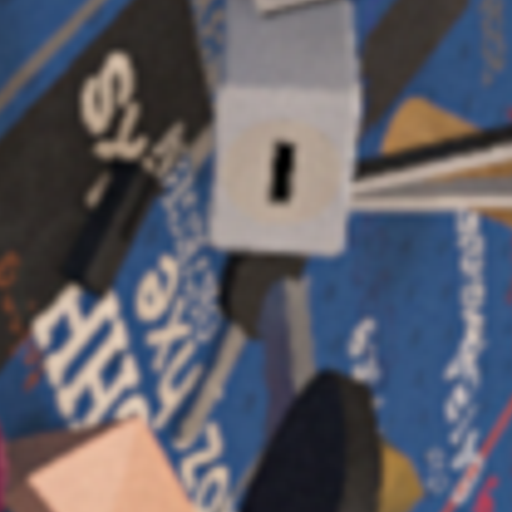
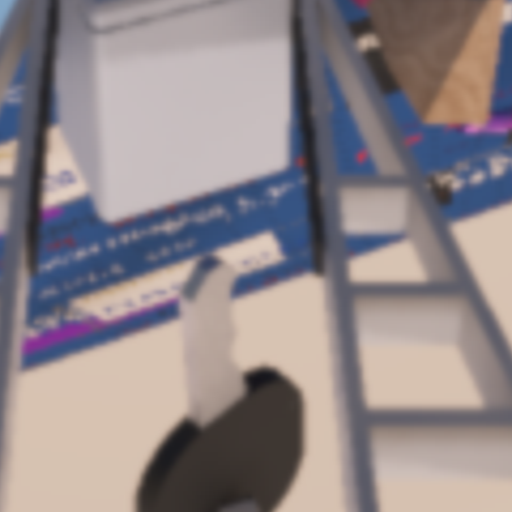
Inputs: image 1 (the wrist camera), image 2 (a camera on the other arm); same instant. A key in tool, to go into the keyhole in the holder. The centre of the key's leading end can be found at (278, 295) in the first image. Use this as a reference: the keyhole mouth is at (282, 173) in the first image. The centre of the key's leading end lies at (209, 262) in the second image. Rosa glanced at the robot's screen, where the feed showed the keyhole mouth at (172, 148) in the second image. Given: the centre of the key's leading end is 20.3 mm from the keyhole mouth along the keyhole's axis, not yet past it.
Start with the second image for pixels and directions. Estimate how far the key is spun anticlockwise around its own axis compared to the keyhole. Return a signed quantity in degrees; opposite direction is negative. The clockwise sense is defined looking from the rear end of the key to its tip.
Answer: -19
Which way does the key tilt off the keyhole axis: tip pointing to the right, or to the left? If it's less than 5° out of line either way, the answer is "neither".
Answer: neither
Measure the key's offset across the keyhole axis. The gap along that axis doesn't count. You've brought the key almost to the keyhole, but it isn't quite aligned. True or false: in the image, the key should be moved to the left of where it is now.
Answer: True
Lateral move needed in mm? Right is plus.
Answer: -4.1 mm
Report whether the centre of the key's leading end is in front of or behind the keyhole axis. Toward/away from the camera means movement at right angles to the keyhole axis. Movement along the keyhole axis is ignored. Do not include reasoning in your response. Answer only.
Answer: Behind
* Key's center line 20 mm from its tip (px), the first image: (287, 406)
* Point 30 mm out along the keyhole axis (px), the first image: (283, 309)
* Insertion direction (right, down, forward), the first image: [-0.02, -0.53, 0.85]
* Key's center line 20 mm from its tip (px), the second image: (217, 377)
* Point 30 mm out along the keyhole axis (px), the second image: (176, 329)
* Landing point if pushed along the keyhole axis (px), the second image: (208, 137)
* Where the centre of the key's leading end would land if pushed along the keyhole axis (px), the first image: (278, 205)
